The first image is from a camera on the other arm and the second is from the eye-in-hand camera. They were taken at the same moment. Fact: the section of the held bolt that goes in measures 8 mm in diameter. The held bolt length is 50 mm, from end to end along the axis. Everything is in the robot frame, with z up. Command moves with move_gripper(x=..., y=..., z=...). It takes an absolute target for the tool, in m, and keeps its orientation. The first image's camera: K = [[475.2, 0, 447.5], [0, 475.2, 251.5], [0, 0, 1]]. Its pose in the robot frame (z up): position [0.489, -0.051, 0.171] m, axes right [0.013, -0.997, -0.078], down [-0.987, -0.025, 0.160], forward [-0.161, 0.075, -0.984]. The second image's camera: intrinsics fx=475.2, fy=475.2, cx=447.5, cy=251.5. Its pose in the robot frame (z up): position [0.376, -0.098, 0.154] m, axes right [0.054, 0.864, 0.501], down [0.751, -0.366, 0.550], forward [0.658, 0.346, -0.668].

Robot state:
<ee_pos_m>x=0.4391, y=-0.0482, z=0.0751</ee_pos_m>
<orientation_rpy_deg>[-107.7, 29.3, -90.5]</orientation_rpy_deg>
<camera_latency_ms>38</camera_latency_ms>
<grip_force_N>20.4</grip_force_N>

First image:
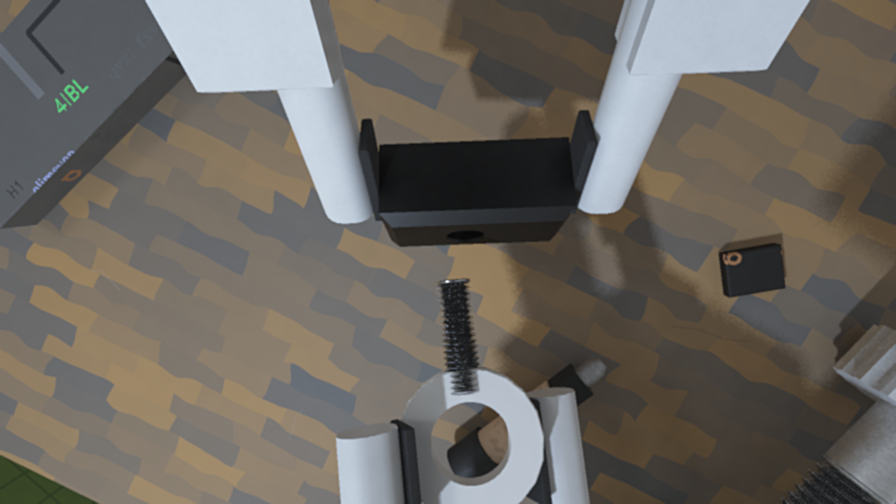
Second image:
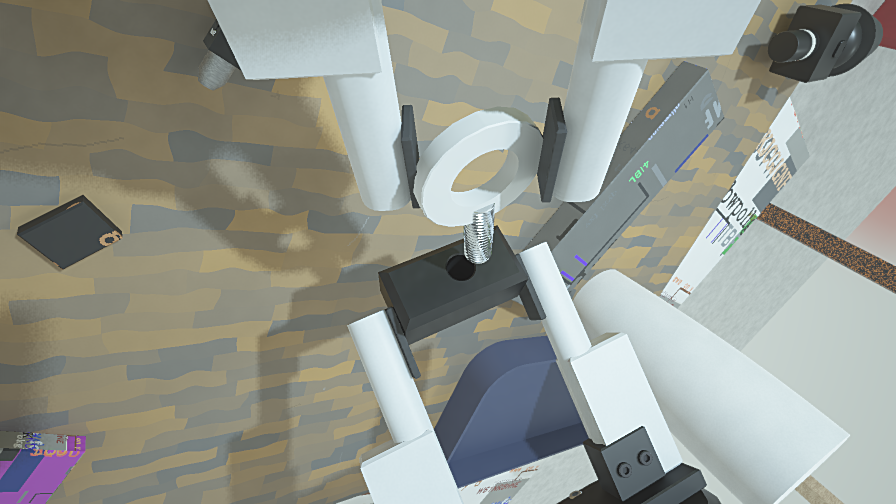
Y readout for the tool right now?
-0.0482
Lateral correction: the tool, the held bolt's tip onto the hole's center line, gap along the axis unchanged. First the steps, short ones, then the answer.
Now at x=0.4391, y=-0.0482, z=0.0751
Move by x=-0.0005, y=-0.0032, z=-0.0018
x: 0.4391 - 0.0005 = 0.4386
y: -0.0482 - 0.0032 = -0.0514
z: 0.0751 - 0.0018 = 0.0733
So: move_gripper(x=0.4386, y=-0.0514, z=0.0733)
